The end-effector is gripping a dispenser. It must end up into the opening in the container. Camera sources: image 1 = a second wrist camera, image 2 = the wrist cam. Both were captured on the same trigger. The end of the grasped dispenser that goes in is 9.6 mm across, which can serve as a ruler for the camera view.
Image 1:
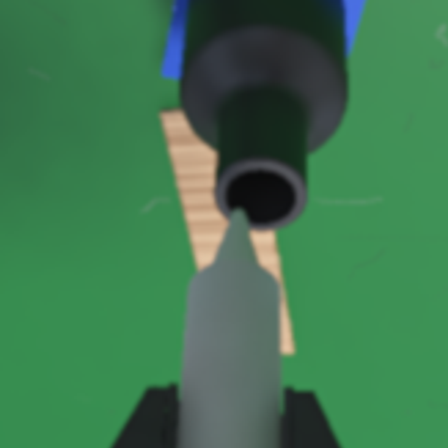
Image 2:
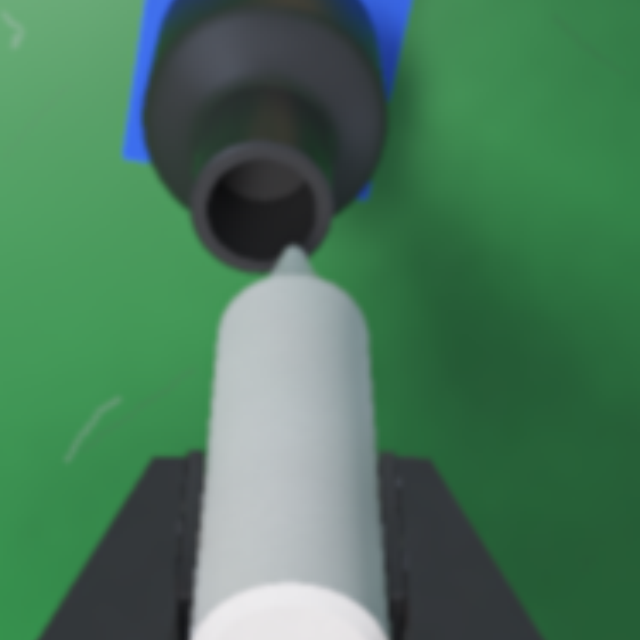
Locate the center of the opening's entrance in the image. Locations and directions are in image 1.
x=260, y=197

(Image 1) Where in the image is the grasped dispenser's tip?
x=238, y=214

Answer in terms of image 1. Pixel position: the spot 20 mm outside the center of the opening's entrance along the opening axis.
x=258, y=284

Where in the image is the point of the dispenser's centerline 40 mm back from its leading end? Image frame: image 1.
x=230, y=404

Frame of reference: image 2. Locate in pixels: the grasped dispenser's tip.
x=293, y=255

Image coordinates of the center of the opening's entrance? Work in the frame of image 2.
x=261, y=210

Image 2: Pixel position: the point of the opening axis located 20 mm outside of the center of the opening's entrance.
x=258, y=292

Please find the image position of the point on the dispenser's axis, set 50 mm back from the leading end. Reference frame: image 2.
x=291, y=539

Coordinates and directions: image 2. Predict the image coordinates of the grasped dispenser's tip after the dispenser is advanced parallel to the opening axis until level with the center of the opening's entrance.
x=293, y=229

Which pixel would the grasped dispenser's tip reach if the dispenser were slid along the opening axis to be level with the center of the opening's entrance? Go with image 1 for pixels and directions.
x=239, y=186

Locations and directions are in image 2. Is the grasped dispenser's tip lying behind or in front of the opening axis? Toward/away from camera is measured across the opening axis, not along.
behind

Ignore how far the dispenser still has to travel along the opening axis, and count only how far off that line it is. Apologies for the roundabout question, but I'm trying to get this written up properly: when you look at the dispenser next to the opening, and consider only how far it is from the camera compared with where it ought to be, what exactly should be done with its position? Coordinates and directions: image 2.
Move it closer to the camera

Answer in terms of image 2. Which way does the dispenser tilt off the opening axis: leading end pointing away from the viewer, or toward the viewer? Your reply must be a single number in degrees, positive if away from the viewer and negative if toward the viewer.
-2
